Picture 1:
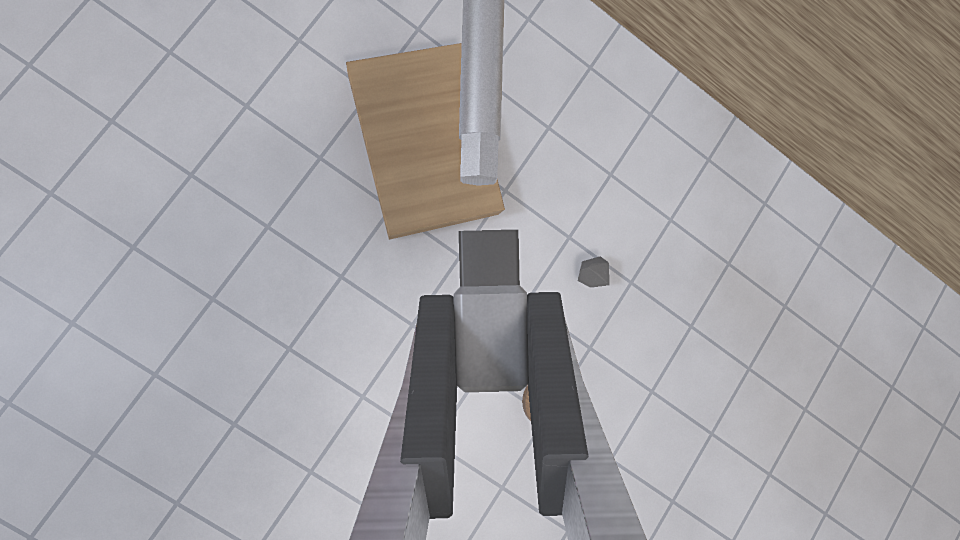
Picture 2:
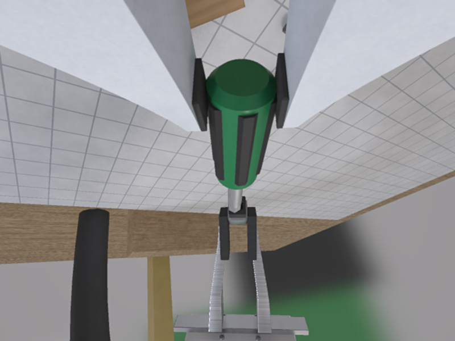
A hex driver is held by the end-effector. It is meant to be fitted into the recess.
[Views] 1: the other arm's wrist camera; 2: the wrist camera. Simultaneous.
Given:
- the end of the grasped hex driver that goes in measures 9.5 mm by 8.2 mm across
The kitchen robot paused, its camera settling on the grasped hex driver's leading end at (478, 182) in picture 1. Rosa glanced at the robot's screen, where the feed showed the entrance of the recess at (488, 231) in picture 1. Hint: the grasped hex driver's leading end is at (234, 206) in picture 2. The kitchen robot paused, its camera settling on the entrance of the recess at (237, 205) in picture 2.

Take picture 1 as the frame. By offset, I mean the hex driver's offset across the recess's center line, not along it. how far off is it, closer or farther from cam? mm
closer, 4.4 mm
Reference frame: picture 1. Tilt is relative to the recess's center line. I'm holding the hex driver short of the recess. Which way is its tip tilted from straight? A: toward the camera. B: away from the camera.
A
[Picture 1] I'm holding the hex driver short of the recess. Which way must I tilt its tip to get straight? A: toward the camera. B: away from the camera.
B
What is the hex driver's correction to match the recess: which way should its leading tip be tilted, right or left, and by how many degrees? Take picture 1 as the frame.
Right, 3 degrees
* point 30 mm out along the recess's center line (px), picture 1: (485, 101)
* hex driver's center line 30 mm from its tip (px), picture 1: (482, 51)
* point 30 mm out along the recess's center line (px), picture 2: (236, 193)
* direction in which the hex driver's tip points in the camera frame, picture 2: [0.00, 0.47, 0.88]
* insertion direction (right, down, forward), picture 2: [0.06, 0.40, 0.91]
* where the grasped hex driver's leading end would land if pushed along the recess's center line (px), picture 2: (234, 210)
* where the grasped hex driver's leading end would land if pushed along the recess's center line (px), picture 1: (479, 230)
